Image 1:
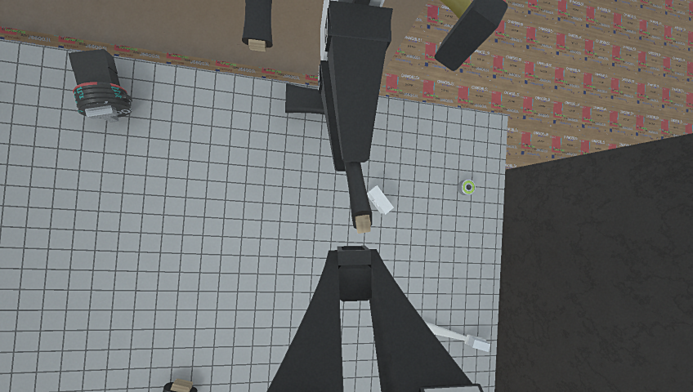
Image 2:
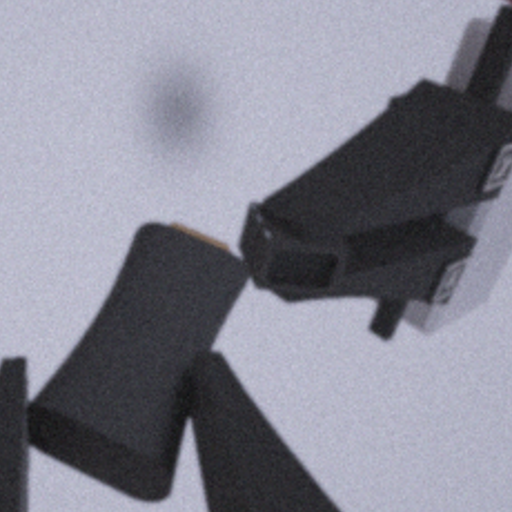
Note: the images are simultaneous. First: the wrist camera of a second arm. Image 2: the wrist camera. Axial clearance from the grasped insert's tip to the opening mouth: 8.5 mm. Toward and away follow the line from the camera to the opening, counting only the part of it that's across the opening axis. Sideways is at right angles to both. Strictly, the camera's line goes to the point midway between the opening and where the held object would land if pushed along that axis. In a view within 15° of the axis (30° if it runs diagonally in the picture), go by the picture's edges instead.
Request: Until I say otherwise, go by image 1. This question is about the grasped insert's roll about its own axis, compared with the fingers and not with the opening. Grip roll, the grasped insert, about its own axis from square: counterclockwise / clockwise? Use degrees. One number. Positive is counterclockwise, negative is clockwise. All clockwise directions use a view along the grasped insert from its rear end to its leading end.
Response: -13
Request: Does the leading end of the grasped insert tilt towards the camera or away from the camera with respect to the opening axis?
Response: Towards
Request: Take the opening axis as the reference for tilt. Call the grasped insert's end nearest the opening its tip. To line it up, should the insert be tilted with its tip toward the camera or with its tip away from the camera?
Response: Tilt it 24° with its tip away from the camera.
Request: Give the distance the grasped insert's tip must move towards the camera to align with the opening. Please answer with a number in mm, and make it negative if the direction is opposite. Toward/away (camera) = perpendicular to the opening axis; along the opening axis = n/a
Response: 33.8
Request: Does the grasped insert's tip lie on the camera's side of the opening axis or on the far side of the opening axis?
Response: Far side
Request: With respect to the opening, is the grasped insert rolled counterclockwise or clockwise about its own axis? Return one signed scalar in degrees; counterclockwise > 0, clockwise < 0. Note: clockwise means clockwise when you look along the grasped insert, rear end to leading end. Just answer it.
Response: -6
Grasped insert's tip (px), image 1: [363, 228]
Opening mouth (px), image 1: [352, 248]
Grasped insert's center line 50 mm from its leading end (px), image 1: [352, 164]
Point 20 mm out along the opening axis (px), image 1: [351, 209]
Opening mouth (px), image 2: [302, 269]
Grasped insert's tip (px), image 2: [196, 245]
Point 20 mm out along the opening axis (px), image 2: [326, 315]
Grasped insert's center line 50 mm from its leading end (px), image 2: [129, 382]
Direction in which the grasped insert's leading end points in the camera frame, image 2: [0.36, -0.51, 0.78]
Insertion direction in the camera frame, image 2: [-0.06, -0.51, 0.86]
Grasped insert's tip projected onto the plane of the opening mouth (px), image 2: [190, 227]
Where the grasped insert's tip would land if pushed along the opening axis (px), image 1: [364, 242]
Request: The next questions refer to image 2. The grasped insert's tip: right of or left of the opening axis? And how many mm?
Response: Left, 22.3 mm
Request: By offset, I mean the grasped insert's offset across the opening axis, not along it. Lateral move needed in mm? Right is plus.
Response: 22.3 mm
